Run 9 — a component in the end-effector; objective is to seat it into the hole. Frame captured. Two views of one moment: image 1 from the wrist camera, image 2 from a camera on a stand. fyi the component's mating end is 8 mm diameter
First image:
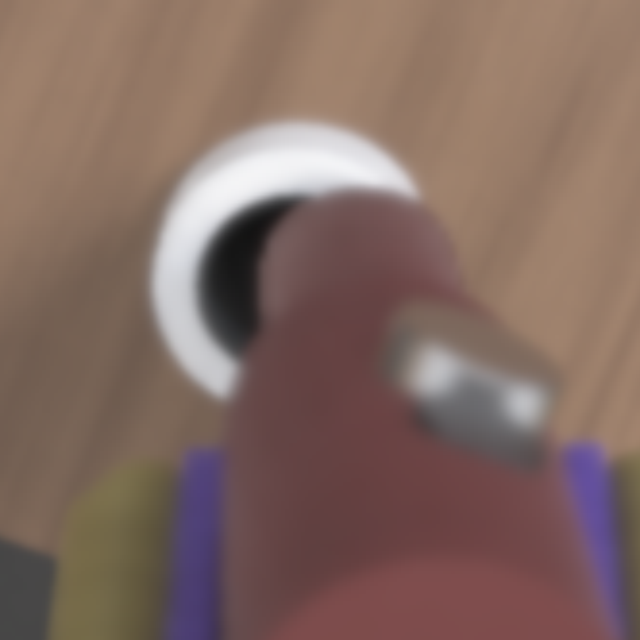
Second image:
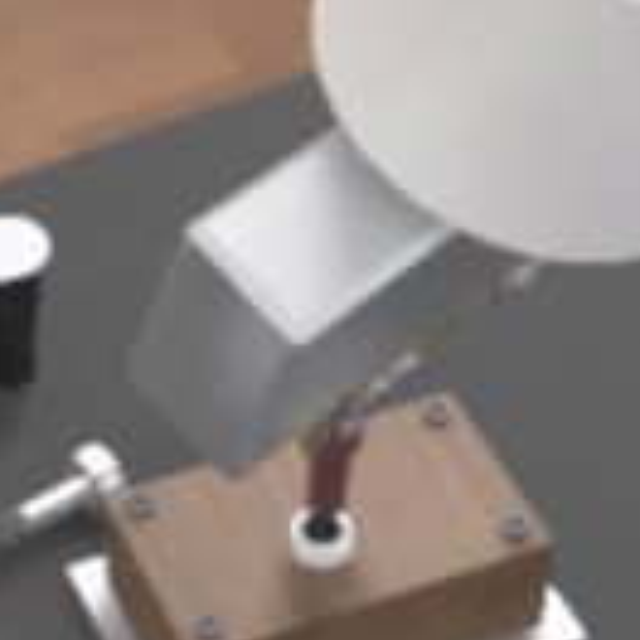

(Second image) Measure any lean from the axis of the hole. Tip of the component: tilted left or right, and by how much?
Left by 2°
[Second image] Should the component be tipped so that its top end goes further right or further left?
left
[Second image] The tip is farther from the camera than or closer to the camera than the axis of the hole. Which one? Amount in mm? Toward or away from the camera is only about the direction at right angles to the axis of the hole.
3.3 mm farther
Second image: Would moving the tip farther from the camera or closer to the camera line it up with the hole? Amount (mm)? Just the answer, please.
3.3 mm closer
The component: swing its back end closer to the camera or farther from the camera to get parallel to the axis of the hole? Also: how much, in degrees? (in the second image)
3 degrees closer
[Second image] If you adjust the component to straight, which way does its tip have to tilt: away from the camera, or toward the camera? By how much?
Away from the camera, 3 degrees
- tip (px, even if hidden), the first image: x=360, y=275
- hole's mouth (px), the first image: x=293, y=287
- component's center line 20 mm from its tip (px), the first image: x=390, y=467
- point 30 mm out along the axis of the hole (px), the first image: x=263, y=595
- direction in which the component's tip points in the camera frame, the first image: [-0.12, -0.19, 0.97]
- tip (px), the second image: x=325, y=503
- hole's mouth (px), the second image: x=321, y=529
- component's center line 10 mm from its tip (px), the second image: x=329, y=465
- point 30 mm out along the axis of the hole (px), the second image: x=326, y=417
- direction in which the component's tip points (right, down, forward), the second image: [-0.04, 0.81, 0.58]
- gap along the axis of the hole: 3.7 mm
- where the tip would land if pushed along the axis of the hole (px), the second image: x=325, y=516
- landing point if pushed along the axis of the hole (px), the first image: x=360, y=246
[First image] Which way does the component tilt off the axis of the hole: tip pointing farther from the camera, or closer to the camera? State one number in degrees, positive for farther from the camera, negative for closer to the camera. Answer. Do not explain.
0
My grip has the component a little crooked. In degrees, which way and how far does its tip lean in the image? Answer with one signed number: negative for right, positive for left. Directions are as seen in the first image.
4°
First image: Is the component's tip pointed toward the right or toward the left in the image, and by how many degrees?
Toward the left, 4°
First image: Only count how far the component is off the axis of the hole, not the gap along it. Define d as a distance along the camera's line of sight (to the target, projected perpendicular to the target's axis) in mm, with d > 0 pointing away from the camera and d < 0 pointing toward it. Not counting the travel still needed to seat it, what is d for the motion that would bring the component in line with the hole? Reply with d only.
1.9
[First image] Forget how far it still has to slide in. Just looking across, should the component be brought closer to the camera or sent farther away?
farther away
